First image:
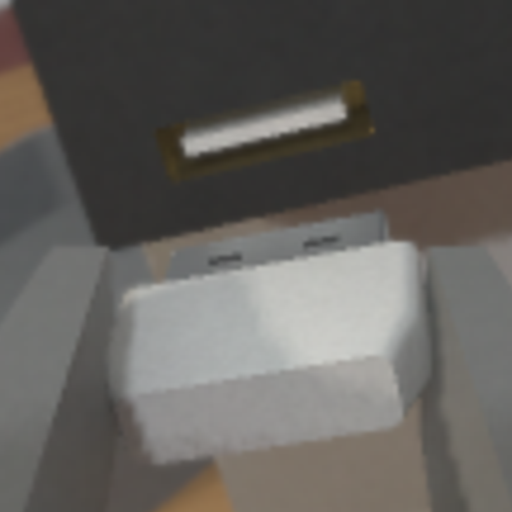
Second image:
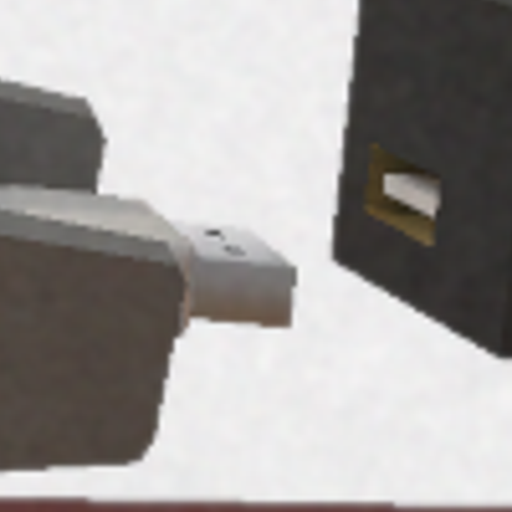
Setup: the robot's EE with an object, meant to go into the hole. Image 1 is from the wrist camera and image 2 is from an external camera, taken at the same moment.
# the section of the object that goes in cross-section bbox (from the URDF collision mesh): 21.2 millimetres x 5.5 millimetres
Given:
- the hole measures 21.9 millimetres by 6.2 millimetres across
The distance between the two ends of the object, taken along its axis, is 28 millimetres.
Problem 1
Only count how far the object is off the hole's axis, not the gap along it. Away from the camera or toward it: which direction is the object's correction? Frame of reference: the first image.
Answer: Toward the camera.

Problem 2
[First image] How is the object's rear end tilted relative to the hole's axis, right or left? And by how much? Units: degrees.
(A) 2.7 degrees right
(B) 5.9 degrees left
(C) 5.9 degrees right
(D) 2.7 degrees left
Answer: D

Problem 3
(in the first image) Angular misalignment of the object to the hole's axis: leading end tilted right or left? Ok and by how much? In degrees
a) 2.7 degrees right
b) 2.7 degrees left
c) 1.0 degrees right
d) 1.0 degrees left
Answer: a

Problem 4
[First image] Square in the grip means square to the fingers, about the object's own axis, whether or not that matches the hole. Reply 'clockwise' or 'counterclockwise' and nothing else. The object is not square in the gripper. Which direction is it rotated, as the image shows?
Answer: counterclockwise

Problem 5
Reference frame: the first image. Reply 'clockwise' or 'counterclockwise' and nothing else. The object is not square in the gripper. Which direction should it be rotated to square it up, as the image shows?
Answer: clockwise

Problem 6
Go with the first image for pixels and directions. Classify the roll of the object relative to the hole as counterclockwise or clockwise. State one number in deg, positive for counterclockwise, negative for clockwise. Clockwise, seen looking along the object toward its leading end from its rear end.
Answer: -1.2

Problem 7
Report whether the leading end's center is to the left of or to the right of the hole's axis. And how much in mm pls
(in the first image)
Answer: 2.9 mm right

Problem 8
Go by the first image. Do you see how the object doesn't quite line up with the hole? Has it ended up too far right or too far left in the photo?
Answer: It's ended up too far right.
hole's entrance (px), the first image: [263, 132]
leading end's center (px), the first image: [283, 254]
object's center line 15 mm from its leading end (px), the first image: [271, 330]
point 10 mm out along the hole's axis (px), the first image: [259, 170]
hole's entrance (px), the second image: [401, 194]
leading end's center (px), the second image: [270, 277]
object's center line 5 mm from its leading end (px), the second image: [216, 272]
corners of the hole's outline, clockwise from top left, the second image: [372, 144], [439, 176], [432, 247], [364, 210]
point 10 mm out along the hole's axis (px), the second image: [295, 183]
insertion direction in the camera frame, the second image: [0.97, 0.13, 0.19]
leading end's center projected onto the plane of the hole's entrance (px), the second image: [391, 289]
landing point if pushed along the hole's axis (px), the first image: [286, 206]

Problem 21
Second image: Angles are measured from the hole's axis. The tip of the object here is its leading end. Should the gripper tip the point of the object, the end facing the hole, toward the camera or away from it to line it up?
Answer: Away from it

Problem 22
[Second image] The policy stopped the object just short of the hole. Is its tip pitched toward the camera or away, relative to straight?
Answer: Its tip is pitched toward the camera.
